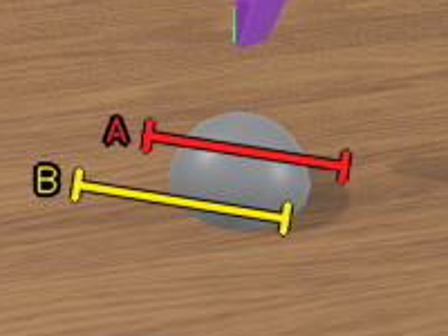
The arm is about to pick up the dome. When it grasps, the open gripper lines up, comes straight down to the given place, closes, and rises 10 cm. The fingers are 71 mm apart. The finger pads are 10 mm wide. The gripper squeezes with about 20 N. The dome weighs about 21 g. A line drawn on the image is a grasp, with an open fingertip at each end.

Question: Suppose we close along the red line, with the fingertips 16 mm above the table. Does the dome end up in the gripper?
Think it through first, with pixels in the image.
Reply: Open fingertips: [147, 135] and [344, 166]
Way in: clear.
The fingers overlap it by 9 mm from their tips.
They meet a corner or a slope.
That's too steep for friction to hold.
Answer: No
